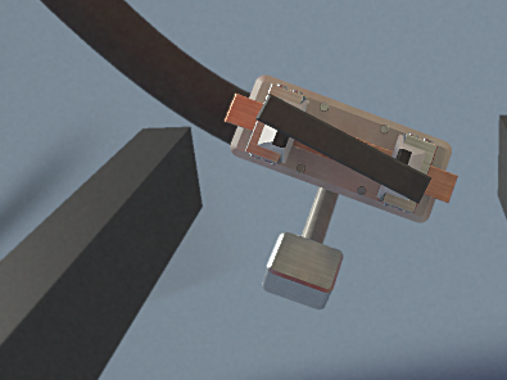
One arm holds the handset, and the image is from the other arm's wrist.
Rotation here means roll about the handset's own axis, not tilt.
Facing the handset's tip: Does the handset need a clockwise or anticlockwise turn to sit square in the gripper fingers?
anticlockwise
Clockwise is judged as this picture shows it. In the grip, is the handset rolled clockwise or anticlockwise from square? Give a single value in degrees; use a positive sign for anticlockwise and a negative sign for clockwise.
-7
